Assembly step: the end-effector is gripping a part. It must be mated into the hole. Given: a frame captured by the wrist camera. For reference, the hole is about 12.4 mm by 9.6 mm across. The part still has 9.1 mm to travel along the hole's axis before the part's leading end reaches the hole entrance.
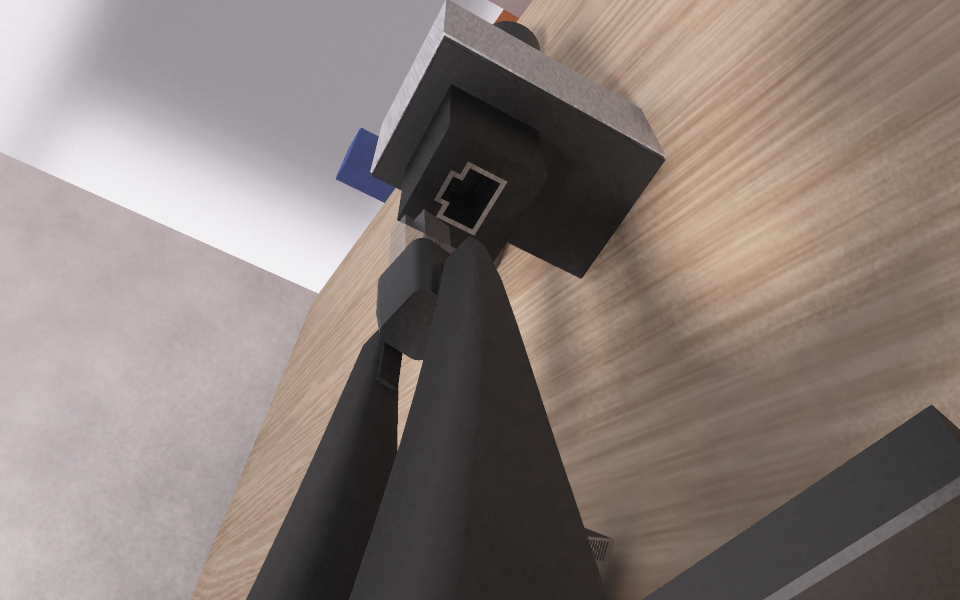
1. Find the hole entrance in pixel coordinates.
[471, 199]
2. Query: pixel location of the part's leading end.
[419, 236]
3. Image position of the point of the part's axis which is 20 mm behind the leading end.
[420, 288]
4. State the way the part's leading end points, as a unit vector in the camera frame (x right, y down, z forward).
[-0.07, -0.54, 0.84]
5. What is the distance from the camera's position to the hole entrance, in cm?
18.4 cm
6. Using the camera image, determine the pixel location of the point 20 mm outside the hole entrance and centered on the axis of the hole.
[471, 242]
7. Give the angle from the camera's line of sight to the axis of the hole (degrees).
25
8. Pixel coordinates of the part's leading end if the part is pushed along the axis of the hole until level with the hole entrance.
[421, 217]
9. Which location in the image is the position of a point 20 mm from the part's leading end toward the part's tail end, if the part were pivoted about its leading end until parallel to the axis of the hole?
[414, 285]
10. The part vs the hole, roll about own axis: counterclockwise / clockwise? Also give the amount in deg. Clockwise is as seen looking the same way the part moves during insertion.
12° clockwise
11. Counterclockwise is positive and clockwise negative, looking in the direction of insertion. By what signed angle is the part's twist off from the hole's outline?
-12°
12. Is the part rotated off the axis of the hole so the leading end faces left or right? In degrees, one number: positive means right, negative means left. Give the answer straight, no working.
-3
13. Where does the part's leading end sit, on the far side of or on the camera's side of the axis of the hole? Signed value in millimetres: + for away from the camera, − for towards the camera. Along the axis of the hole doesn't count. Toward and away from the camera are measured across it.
4.9
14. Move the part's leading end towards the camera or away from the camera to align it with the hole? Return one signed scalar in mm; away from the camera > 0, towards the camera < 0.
-4.9
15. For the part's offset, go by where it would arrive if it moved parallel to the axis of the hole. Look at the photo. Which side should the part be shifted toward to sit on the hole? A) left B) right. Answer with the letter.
B
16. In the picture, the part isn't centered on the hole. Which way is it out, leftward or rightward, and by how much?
Leftward, 10.6 mm
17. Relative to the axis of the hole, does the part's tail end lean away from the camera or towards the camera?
Away
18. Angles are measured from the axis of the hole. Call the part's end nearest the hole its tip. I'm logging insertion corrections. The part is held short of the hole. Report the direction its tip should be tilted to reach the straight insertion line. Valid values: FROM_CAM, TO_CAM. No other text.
FROM_CAM
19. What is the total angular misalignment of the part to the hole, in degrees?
4
